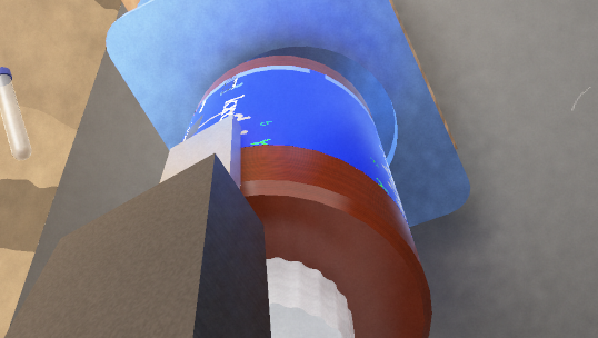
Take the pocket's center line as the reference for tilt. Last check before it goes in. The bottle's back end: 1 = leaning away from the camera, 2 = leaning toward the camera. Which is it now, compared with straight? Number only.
2
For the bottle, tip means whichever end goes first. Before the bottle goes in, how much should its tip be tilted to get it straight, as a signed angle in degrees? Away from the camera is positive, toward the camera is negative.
-3°
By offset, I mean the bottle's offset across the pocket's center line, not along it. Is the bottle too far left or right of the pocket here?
left
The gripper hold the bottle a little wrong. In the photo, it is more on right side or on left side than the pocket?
Left side
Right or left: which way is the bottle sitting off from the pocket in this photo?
left
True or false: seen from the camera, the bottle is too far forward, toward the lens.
True
